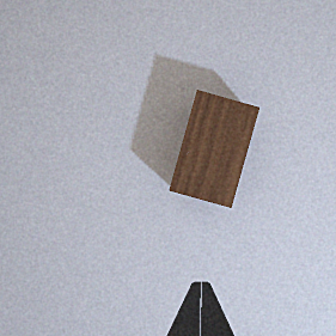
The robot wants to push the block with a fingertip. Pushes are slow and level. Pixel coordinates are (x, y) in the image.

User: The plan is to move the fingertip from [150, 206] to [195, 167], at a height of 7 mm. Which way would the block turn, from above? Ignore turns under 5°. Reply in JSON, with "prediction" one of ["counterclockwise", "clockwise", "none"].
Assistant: {"prediction": "none"}
